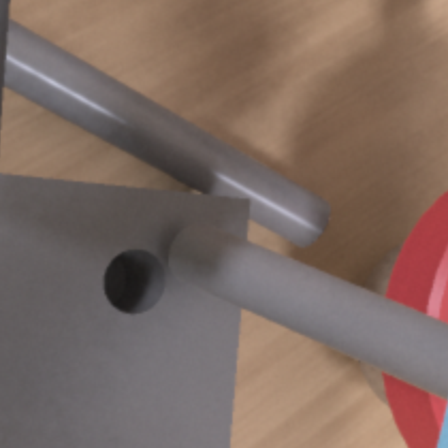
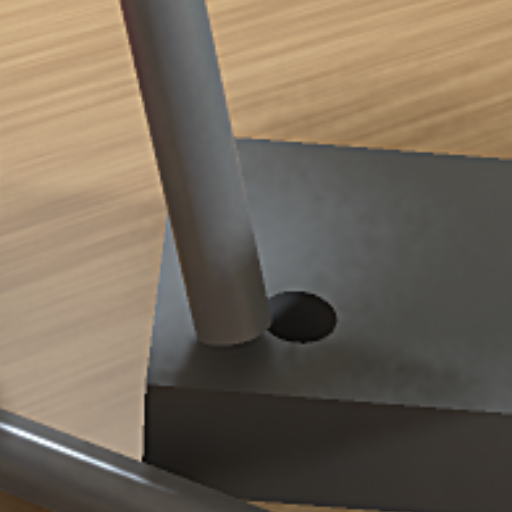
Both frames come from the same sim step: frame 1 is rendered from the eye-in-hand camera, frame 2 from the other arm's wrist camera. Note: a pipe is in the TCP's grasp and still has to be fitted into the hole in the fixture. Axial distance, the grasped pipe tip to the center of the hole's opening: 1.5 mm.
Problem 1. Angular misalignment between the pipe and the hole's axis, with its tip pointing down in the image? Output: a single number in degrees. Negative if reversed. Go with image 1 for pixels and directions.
-15.7
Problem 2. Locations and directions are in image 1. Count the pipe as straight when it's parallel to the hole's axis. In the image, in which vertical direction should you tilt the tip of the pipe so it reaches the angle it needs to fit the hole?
Down
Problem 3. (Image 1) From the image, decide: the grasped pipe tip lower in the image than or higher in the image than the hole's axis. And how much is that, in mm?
3.5 mm higher
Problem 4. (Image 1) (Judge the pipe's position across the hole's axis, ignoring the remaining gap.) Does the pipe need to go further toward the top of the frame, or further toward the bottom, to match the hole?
Further toward the bottom
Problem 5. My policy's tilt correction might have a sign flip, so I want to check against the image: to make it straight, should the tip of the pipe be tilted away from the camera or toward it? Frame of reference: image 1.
The tip should be tilted away from the camera.
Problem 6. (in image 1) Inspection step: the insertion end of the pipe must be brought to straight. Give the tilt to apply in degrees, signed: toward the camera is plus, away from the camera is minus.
-15.6°
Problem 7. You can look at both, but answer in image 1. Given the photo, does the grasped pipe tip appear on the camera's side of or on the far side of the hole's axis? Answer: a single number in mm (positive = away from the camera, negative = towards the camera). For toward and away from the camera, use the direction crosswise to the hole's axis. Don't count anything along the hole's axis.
6.0
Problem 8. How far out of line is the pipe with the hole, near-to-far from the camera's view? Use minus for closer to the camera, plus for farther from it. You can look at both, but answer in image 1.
+6.0 mm
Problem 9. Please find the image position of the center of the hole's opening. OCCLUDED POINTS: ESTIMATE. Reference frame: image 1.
[134, 281]
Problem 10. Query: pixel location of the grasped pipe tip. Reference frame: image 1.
[193, 251]
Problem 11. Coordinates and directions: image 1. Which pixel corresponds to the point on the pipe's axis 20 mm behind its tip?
[319, 306]
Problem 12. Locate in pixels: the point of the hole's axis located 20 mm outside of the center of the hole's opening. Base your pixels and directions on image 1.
[223, 286]
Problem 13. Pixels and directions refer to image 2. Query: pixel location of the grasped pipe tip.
[233, 326]
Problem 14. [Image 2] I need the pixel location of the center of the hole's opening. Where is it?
[298, 316]
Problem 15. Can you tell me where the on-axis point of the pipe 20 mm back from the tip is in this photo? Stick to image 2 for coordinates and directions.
[188, 119]
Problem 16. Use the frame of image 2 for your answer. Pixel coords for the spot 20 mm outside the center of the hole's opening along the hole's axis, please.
[320, 141]
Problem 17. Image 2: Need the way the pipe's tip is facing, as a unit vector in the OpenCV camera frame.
[0.20, 0.90, 0.38]
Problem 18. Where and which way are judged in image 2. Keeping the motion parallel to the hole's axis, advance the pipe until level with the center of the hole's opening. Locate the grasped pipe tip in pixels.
[232, 338]
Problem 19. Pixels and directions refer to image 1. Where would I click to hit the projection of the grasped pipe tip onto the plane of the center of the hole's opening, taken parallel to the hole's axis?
[187, 251]
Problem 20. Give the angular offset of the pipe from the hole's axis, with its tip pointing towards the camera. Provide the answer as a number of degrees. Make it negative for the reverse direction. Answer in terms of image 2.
15.1
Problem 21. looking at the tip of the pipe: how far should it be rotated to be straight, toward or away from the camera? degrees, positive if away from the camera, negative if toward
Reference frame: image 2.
+15.1°
